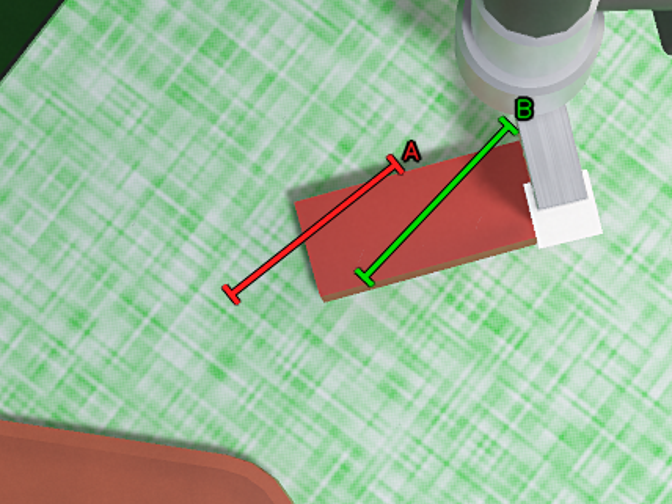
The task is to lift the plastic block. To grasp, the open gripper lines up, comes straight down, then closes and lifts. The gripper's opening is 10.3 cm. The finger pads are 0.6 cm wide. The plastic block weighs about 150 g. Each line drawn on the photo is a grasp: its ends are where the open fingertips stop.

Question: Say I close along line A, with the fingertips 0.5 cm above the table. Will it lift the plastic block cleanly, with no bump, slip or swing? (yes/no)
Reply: no
